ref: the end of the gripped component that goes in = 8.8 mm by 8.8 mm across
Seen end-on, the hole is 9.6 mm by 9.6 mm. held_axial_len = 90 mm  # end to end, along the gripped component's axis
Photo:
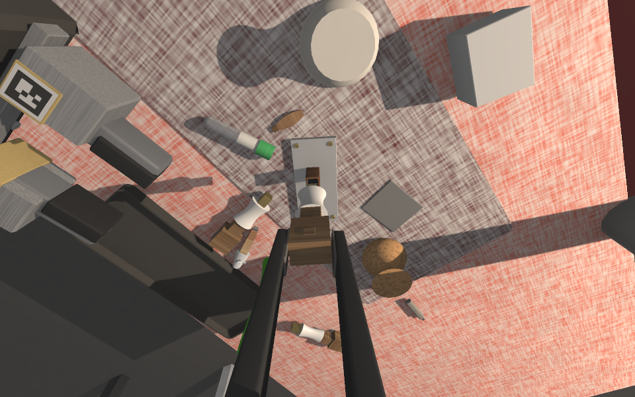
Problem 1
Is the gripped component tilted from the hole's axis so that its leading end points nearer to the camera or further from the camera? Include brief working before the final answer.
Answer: If it were straight, the gripped component would be seen about 28° from end-on
It's seen about 23° from end-on
Its back end leans 28 - 23 = 5° nearer to the camera, so its leading end points further from the camera
Answer: further
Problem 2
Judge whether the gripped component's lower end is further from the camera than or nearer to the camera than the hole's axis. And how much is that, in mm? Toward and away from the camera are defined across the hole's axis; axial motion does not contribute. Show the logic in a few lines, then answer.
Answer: Leading end at (312, 188), hole at (312, 183)
Gap along the axis ≈ 24.1 mm
Pushed straight in, it lands at (312, 175)
Its miss has a component of 7.7 px nearer to the camera
Scale that way ≈ 0.99 px/mm
Offset = 7.7 / 0.99 = 7.8 mm
Answer: 7.8 mm nearer
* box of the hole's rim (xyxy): [307, 178, 318, 188]
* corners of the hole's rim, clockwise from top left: (307, 179), (317, 178), (318, 187), (308, 188)
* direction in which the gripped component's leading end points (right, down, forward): [-0.01, -0.43, 0.90]
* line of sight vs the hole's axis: 27°
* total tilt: 5°
